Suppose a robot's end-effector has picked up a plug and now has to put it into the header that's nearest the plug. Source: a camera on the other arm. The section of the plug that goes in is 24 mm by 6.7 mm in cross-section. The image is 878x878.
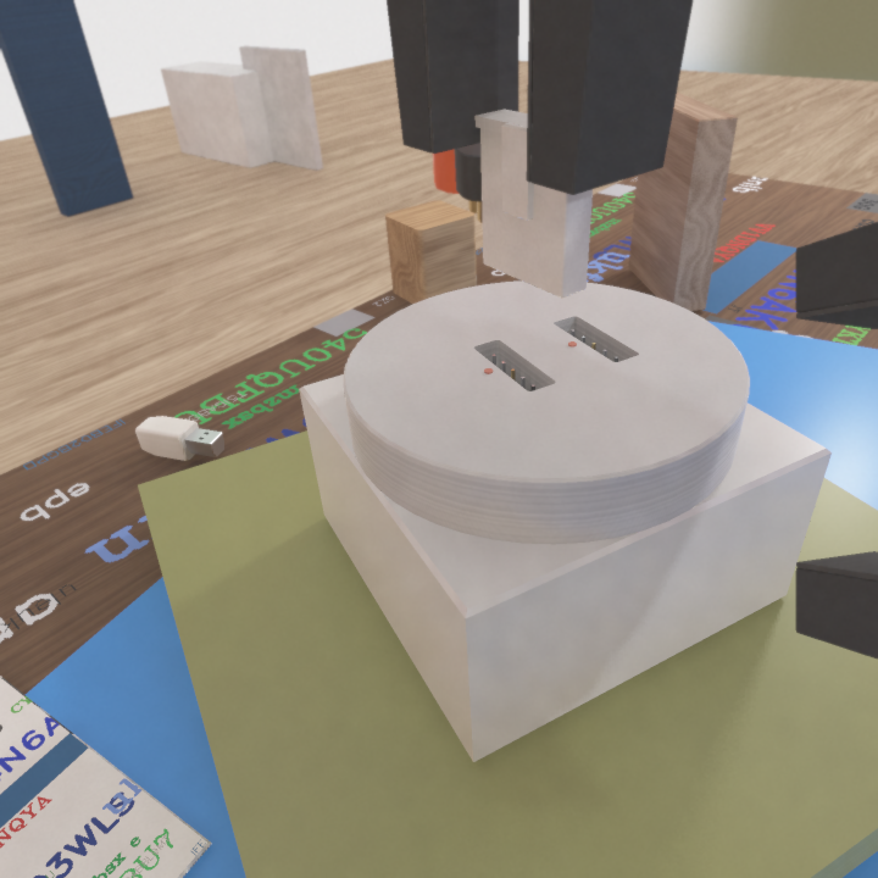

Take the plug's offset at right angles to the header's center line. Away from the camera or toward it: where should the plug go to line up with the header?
Away from it

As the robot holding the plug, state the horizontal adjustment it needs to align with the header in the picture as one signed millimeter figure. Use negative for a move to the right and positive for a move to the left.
+4 mm

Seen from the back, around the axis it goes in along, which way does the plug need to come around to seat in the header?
Clockwise
